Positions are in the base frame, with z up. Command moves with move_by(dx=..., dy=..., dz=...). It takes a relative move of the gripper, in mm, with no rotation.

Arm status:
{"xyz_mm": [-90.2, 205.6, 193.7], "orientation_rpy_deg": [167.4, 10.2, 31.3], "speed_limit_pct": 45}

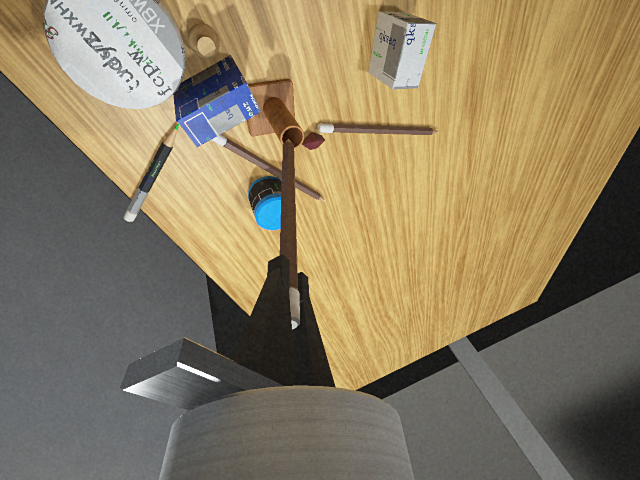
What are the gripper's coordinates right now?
[-90.2, 205.6, 193.7]
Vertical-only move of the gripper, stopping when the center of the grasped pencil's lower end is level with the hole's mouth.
move_by(dx=0.0, dy=0.0, dz=-12.0)
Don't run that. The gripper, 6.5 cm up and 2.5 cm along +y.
move_by(dx=0.0, dy=25.0, dz=65.0)
